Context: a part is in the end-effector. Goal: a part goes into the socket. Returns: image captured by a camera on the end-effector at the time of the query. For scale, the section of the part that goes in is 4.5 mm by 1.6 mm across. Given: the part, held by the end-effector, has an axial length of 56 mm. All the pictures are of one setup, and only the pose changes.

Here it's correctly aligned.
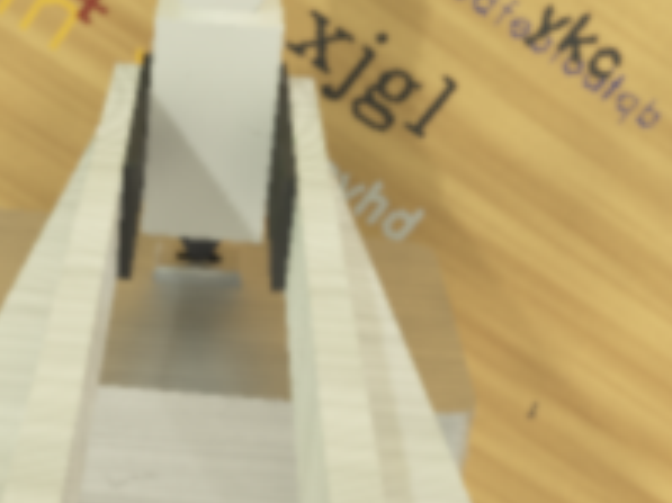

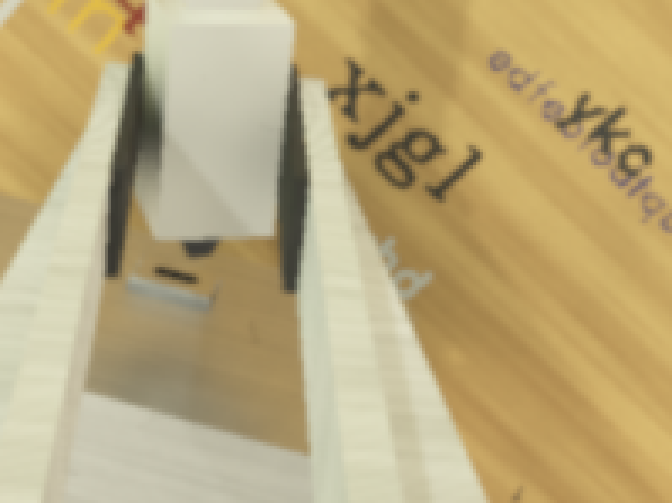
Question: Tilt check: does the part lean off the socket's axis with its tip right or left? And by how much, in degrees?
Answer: 6° right
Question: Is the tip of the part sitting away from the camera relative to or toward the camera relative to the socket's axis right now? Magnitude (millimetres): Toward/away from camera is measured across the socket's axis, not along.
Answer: 2.9 mm toward
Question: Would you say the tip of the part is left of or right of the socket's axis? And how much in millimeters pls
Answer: 2.0 mm right
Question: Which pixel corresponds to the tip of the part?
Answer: (198, 255)
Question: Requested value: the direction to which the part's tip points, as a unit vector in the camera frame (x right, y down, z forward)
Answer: [-0.07, 0.93, 0.37]

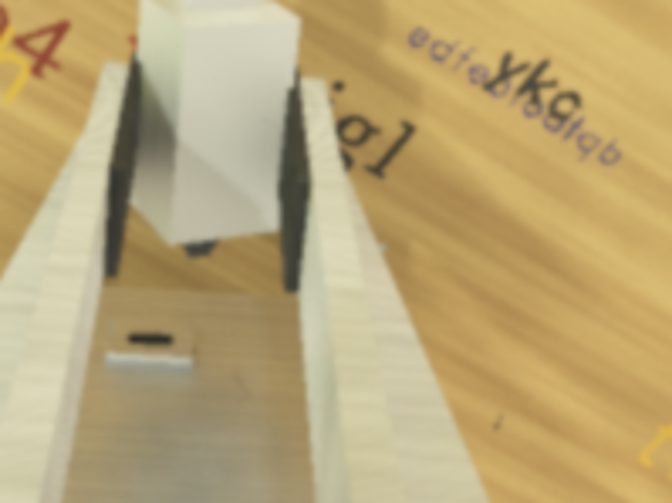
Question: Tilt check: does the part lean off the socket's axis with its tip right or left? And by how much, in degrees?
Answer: 2° left
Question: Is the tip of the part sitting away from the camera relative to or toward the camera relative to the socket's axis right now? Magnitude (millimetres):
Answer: 3.1 mm away
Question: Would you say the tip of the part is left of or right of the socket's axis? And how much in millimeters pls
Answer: 4.8 mm right
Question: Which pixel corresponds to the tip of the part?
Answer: (198, 255)
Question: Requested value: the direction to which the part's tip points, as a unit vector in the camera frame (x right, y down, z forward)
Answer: [-0.07, 0.93, 0.37]

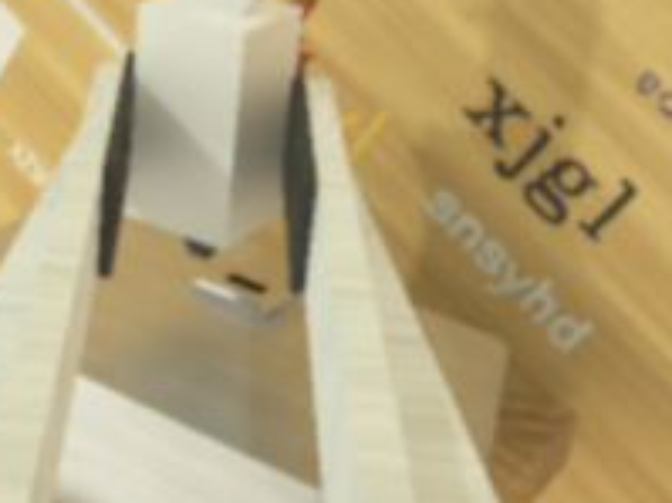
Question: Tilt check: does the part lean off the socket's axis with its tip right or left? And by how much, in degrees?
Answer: 0°
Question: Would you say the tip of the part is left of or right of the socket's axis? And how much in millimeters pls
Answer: 5.3 mm left
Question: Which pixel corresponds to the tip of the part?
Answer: (200, 255)
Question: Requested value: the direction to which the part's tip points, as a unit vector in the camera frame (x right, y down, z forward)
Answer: [-0.07, 0.93, 0.37]

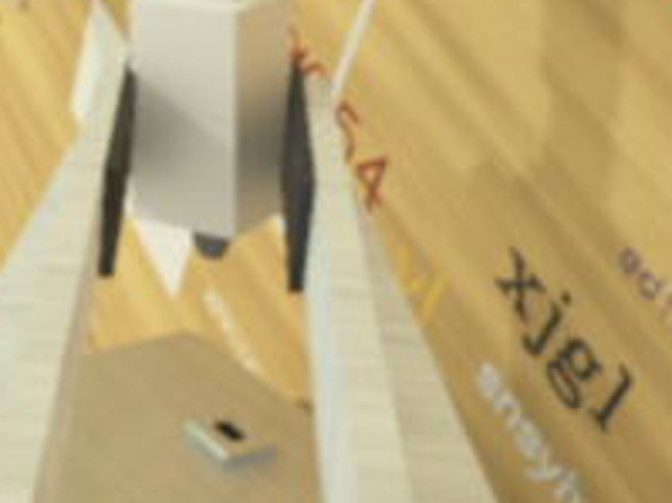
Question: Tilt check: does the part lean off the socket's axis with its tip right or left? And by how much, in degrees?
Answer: 2° left
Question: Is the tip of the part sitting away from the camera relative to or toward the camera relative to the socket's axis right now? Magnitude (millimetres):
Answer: 2.1 mm toward
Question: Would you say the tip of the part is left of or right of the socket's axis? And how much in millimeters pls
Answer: 1.4 mm left
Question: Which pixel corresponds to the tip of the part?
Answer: (210, 257)
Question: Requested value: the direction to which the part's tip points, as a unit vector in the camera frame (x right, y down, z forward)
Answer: [0.01, 0.97, 0.25]

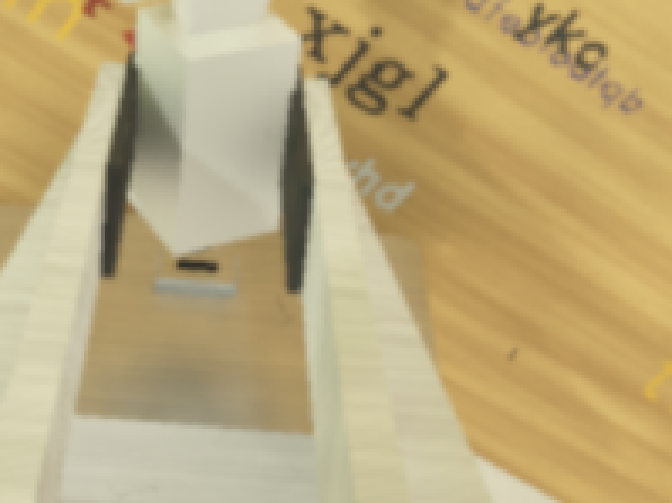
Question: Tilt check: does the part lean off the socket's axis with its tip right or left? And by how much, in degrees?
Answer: 0°
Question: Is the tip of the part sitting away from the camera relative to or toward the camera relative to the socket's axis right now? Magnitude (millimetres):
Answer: 6.1 mm toward
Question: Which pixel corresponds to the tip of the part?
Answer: (199, 249)
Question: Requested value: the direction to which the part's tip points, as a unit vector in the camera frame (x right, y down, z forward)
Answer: [-0.06, 0.85, 0.52]

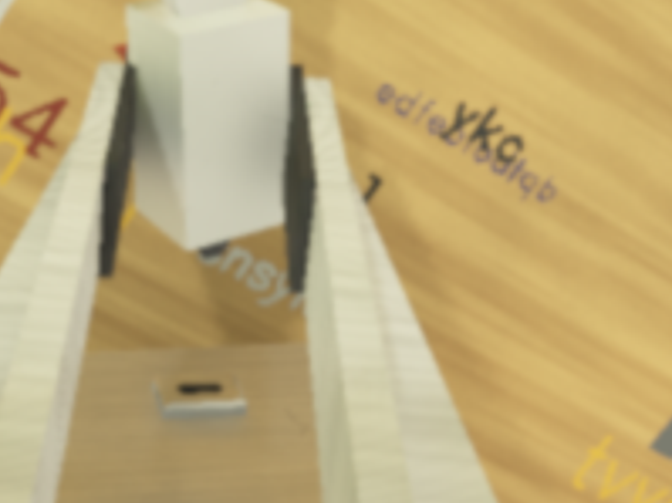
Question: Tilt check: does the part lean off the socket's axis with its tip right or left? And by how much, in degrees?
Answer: 6° right
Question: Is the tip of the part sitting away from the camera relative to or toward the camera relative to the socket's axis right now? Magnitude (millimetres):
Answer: 0.1 mm toward
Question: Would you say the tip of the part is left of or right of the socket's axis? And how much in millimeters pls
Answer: 0.1 mm right
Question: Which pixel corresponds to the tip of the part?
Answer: (212, 255)
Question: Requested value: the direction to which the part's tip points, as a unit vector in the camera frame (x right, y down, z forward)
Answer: [0.04, 0.92, 0.38]

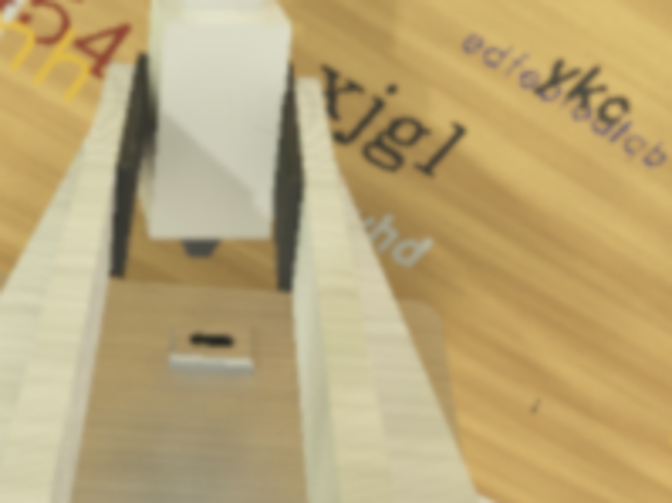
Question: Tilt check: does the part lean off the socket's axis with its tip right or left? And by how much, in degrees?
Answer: 1° left
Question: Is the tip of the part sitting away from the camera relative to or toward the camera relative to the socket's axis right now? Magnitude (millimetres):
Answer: 0.8 mm toward
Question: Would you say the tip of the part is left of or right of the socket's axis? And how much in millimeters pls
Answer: 2.1 mm left
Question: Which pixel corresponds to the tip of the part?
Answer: (198, 255)
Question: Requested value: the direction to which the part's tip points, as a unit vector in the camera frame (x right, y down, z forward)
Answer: [-0.07, 0.93, 0.37]
